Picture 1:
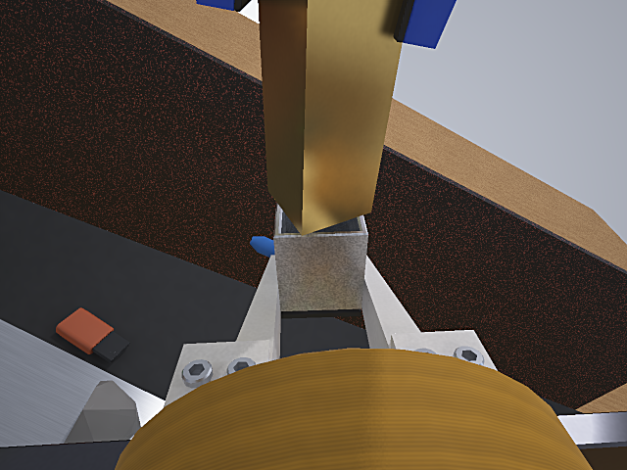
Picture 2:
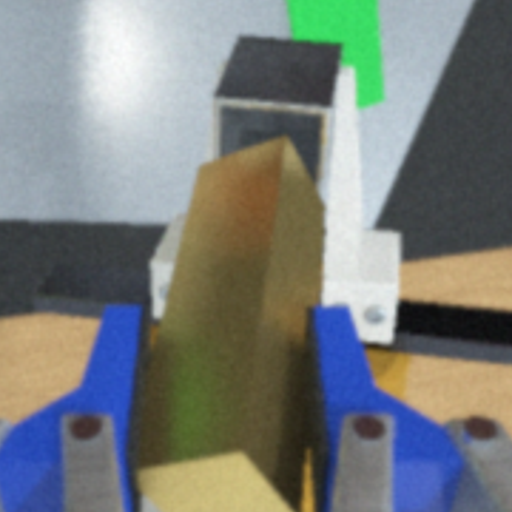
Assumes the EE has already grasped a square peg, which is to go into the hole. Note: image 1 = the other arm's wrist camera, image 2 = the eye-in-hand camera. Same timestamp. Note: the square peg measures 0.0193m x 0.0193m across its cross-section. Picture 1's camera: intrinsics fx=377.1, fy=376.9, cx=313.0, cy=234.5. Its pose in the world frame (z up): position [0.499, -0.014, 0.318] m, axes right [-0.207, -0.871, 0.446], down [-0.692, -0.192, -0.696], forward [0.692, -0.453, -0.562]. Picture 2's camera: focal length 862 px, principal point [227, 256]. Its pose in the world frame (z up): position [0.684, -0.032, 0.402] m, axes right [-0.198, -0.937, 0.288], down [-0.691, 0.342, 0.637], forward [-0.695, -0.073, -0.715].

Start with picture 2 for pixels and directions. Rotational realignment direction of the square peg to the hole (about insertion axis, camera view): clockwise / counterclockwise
clockwise
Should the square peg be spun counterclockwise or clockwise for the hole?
Clockwise
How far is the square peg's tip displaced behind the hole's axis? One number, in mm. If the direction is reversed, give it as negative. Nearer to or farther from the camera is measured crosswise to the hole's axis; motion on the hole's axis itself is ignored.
4
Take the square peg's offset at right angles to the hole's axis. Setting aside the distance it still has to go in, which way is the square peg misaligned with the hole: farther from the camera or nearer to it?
Farther
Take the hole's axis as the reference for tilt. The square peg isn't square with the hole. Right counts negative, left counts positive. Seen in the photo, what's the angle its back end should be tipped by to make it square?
4°
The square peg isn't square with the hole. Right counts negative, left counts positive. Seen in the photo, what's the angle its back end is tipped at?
-4°
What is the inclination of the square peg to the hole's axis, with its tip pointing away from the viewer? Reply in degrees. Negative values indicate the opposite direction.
-6
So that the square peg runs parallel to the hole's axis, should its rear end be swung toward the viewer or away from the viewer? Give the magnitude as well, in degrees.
toward, 6°
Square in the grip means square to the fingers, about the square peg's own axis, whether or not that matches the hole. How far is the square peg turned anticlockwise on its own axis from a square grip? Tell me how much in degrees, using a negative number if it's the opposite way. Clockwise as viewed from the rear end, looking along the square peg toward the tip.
28
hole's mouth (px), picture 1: [318, 209]
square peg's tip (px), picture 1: [318, 201]
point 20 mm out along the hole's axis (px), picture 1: [318, 138]
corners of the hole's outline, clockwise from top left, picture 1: [283, 191], [351, 190], [360, 229], [280, 232]
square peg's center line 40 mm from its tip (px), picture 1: [328, 26]
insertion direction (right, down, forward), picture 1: [0.01, 0.80, 0.60]
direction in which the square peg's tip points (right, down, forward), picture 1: [-0.04, 0.73, 0.68]
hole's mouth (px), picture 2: [269, 155]
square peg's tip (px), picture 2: [263, 186]
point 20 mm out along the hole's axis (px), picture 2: [253, 212]
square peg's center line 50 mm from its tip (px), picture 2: [231, 385]
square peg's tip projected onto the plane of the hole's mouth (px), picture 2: [267, 172]
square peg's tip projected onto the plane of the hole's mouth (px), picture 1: [318, 217]
